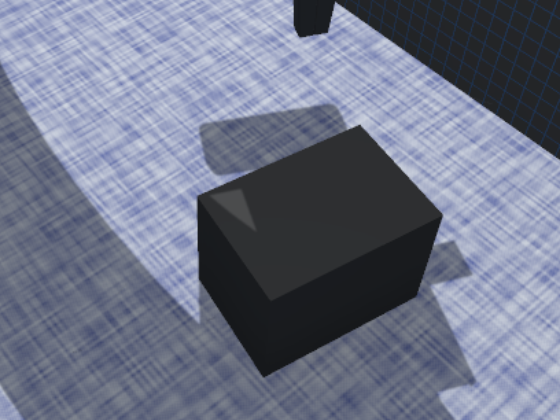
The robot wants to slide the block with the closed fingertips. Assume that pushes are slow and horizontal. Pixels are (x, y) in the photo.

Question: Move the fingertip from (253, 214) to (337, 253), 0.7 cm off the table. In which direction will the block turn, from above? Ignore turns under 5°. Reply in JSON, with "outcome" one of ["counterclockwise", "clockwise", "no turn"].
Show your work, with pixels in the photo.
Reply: In the photo, it goes mostly right.
The center of mass is at (312, 249). Projected to the push's height, it's at (307, 279).
The push's line passes above the center of mass.
Pushing right, above the center of mass, turns it clockwise.
Answer: {"outcome": "clockwise"}
